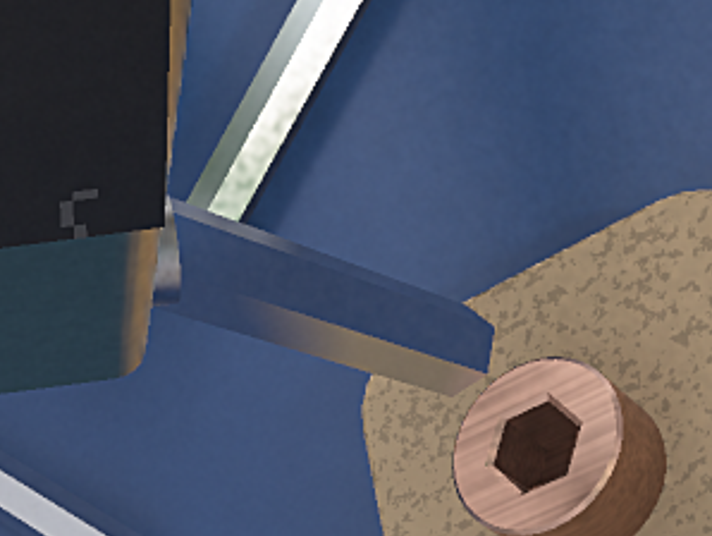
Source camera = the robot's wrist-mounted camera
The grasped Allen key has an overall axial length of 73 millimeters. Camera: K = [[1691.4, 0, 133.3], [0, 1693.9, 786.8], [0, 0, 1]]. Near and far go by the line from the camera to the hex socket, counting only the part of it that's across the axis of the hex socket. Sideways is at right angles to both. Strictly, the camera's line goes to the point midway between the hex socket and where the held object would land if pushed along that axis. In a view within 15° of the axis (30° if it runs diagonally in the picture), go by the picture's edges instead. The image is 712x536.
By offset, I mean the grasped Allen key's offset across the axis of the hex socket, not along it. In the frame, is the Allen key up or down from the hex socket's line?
It's up from the line in the frame.

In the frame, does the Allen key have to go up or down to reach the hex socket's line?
It has to go down in the frame.

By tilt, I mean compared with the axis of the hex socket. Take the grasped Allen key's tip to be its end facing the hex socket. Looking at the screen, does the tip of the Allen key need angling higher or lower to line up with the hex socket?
Lower

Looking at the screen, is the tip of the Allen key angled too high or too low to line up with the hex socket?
Too high
